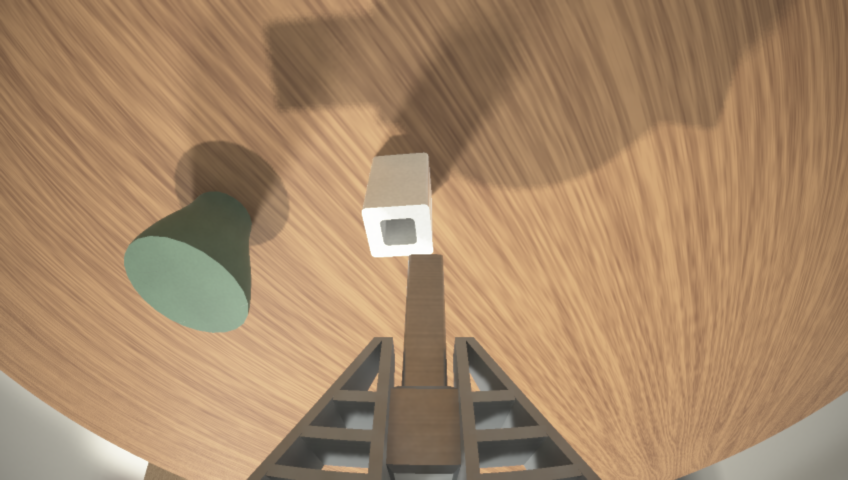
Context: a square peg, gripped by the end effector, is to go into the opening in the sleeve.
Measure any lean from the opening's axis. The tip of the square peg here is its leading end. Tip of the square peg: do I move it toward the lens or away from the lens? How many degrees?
Toward the lens, 2°

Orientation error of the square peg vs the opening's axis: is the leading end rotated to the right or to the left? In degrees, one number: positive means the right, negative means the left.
1

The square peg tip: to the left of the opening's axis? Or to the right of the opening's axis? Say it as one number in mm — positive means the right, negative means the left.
6.2

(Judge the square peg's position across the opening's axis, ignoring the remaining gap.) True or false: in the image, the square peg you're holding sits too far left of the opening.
False

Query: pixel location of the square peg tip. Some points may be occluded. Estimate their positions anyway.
[425, 266]

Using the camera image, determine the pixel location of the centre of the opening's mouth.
[398, 232]

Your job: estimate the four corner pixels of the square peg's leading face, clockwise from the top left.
[408, 254], [443, 254], [442, 278], [409, 278]

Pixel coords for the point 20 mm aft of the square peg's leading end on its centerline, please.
[424, 346]

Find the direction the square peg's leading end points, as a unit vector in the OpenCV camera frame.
[0.01, -0.65, 0.76]

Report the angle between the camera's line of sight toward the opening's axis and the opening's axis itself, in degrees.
41

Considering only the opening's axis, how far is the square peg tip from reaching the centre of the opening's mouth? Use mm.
11.4 mm

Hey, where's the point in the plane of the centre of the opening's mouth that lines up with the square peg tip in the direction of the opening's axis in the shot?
[425, 230]

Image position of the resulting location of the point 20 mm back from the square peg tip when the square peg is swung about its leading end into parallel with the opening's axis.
[426, 348]

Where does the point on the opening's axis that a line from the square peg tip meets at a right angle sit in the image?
[396, 268]
